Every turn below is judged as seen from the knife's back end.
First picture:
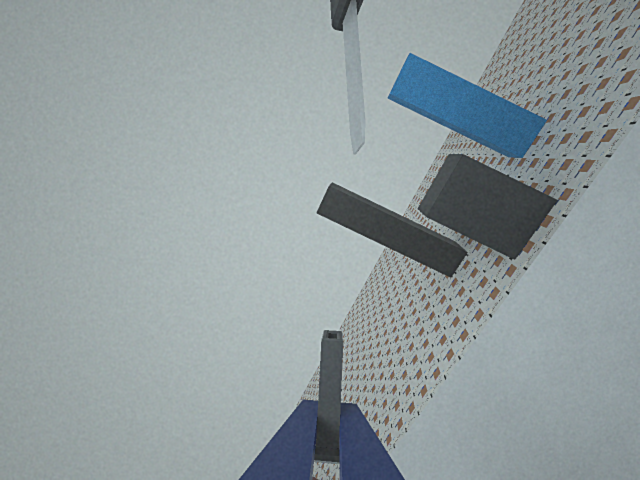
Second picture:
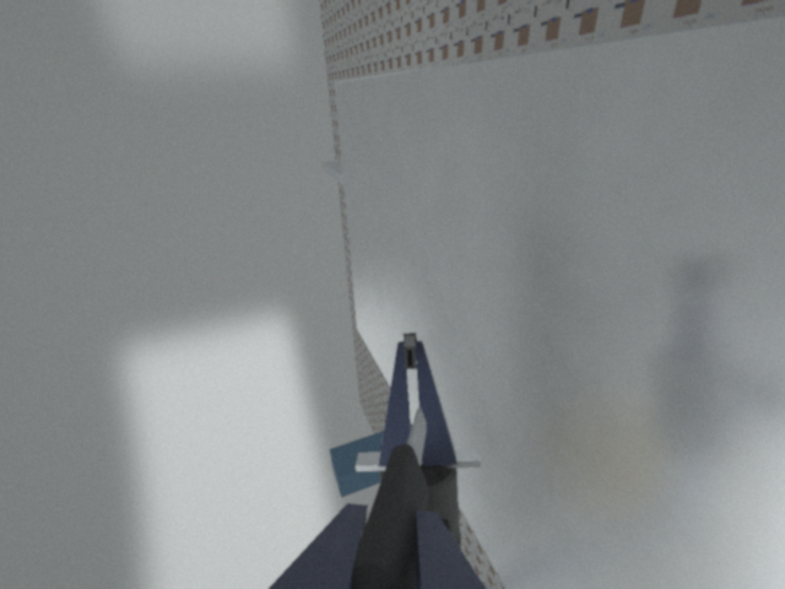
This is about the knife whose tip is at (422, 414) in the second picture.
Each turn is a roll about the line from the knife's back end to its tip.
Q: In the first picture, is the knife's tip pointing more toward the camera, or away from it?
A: toward
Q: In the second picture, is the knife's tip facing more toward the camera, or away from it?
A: away
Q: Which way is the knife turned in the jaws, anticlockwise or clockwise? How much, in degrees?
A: 25° anticlockwise
